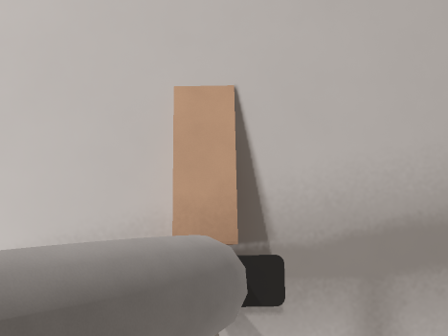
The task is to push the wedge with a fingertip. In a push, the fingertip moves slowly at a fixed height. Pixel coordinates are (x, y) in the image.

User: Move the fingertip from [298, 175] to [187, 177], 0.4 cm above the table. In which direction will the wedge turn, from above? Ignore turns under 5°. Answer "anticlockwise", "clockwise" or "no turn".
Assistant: anticlockwise
